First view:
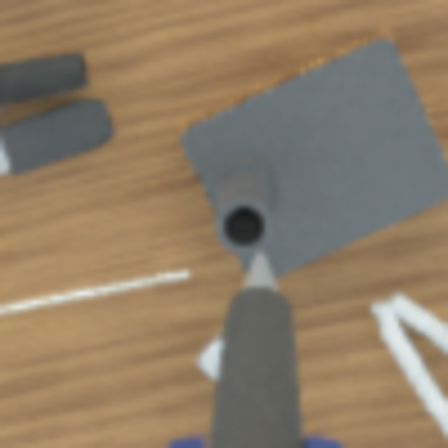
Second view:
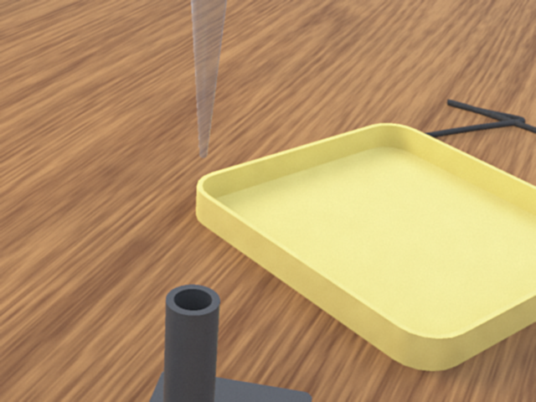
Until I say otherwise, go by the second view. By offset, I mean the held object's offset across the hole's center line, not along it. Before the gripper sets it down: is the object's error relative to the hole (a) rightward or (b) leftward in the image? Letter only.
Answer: a

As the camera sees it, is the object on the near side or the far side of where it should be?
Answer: the far side

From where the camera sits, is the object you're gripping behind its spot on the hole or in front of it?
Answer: Behind
